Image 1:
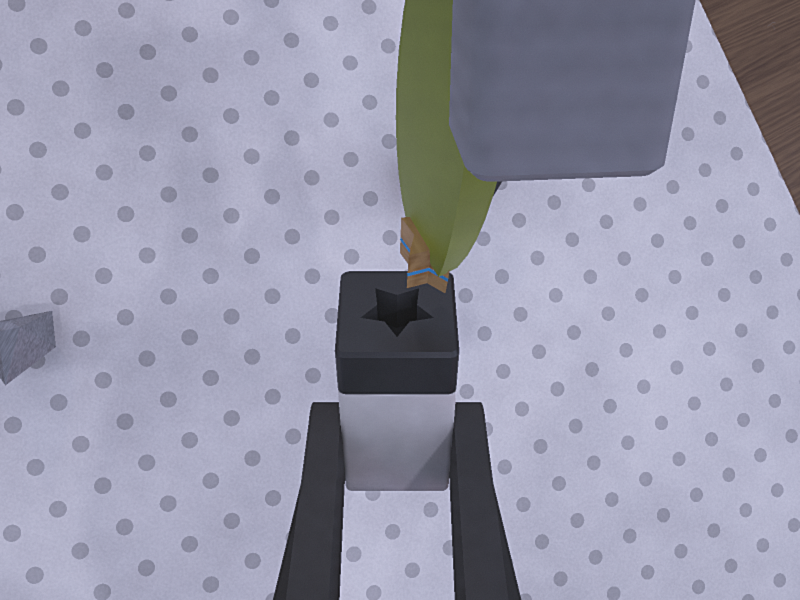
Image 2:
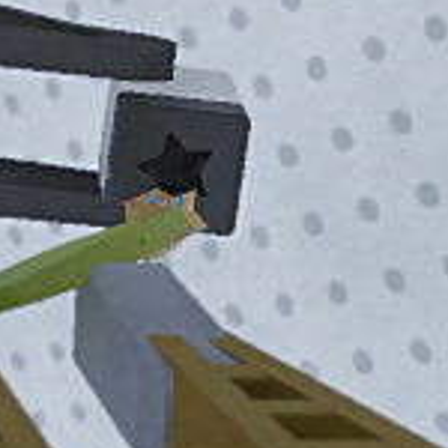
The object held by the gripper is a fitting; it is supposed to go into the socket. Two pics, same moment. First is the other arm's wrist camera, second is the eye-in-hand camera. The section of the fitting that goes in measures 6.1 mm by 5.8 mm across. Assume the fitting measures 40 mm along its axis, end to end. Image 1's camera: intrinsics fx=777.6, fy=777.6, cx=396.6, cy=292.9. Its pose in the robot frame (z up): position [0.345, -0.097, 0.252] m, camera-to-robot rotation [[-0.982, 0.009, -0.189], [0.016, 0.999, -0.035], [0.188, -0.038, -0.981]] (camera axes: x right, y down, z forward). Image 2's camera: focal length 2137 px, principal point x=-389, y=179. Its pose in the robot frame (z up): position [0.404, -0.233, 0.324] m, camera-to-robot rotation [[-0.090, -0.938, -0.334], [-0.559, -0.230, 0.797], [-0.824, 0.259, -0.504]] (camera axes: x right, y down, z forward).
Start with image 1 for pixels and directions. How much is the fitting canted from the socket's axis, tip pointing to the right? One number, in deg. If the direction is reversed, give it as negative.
-1
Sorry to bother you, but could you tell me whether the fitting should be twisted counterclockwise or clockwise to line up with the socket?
Clockwise
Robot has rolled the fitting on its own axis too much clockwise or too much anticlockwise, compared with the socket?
anticlockwise
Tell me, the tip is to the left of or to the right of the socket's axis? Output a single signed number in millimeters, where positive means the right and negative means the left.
3.1
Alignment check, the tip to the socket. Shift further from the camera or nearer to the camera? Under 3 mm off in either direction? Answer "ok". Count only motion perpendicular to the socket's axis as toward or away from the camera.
ok
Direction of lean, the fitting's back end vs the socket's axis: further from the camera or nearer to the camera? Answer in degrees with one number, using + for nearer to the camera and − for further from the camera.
25
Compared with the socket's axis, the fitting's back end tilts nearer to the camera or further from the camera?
Nearer
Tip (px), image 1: x=429, y=267
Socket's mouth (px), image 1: x=397, y=309
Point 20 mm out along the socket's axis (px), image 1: x=397, y=141
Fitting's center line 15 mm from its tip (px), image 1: x=438, y=193
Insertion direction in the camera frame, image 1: [0.00, 0.73, 0.69]
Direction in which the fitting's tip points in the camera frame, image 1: [-0.01, 0.37, 0.93]
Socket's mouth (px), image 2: x=176, y=170
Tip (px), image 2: x=177, y=215
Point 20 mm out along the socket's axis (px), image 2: x=189, y=220
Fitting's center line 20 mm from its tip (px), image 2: x=89, y=256
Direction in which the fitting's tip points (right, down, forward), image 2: [0.60, -0.17, 0.79]
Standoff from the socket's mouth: 5.5 mm
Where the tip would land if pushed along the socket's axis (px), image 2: x=174, y=201
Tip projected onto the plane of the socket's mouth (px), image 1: x=427, y=307
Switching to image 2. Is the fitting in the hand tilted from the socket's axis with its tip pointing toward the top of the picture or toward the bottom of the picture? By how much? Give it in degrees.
1° down
